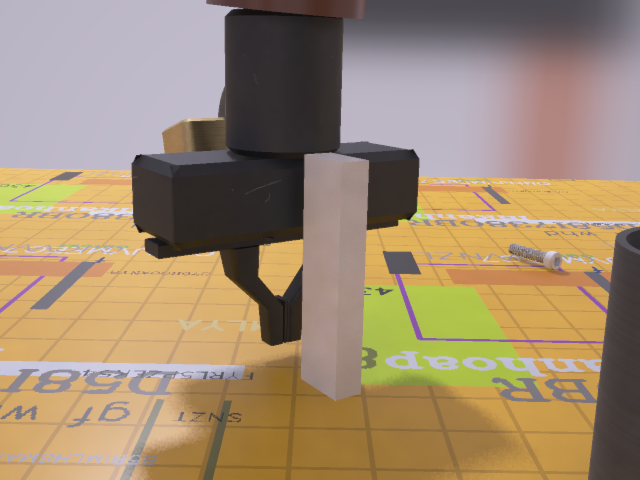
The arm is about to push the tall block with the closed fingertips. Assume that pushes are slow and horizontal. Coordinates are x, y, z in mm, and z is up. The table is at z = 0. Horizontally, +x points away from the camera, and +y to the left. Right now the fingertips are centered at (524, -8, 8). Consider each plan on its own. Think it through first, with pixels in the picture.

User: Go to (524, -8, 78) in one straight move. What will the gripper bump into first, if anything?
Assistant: Path of the gripper's tip: (281, 339) to (282, 194)
Height above the table: 8 mm to 78 mm
Nothing is in the way.
Answer: Nothing

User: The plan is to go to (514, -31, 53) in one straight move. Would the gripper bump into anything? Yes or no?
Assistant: Path of the gripper's tip: (281, 339) to (334, 252)
Height above the table: 8 mm to 53 mm
After 13 mm, the body of the gripper hits the tall block at (304, 154).
Answer: Yes

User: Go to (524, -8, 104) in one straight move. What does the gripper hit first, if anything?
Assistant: Path of the gripper's tip: (281, 339) to (283, 137)
Height above the table: 8 mm to 104 mm
Nothing is in the way.
Answer: Nothing
